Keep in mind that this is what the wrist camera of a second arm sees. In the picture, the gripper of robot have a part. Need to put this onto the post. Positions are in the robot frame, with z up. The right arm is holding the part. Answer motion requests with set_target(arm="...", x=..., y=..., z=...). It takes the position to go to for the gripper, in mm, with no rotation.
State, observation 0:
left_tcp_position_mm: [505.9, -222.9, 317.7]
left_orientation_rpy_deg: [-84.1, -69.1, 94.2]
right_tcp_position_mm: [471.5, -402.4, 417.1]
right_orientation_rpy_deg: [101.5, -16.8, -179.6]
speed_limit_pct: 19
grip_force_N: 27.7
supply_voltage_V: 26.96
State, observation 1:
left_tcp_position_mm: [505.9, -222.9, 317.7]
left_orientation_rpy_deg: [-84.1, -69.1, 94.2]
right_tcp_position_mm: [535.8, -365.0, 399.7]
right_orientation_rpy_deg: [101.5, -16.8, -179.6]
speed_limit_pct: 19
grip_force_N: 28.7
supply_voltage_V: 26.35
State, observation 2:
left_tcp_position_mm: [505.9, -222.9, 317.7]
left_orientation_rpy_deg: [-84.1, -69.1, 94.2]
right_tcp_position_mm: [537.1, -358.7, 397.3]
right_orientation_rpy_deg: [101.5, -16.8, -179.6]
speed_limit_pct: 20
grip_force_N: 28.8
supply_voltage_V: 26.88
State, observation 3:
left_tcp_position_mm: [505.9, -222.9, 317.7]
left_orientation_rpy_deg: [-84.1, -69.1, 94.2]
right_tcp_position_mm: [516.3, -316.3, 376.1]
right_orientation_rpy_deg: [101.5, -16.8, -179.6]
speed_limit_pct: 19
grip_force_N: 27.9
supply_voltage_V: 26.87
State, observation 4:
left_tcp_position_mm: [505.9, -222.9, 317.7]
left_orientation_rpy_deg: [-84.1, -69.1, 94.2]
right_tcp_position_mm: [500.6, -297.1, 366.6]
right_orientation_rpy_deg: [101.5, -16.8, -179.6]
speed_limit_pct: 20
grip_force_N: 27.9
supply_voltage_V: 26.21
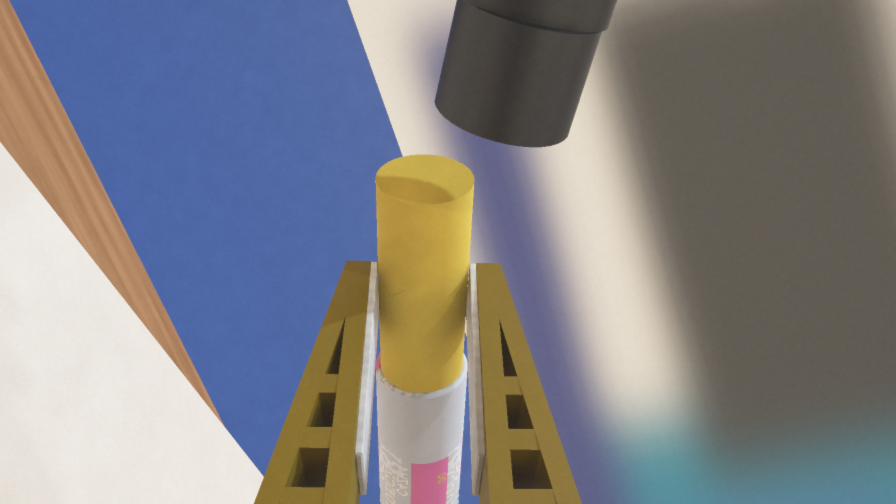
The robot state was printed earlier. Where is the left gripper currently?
[505.9, -222.9, 317.7]
